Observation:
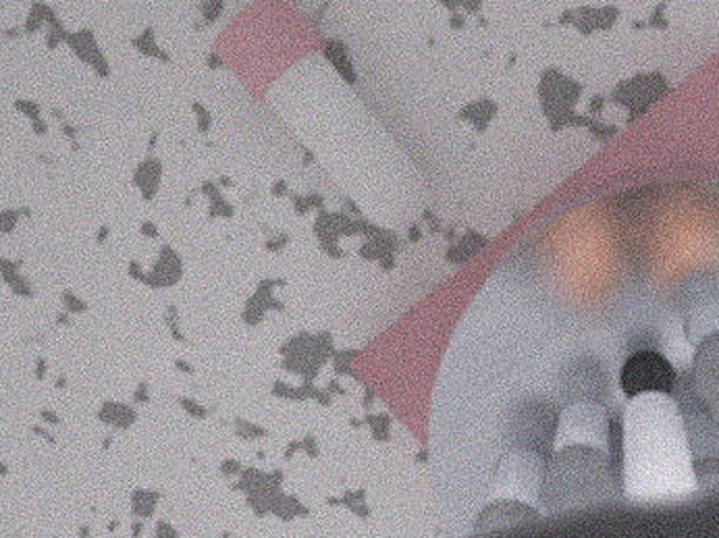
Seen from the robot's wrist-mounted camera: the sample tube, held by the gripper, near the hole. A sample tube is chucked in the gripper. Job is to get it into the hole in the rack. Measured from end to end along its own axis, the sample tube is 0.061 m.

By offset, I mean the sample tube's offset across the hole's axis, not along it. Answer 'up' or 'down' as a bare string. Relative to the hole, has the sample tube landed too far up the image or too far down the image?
down
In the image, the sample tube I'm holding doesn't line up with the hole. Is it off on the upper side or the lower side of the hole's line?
lower
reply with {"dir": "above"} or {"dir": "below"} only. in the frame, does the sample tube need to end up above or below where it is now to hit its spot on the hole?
{"dir": "above"}
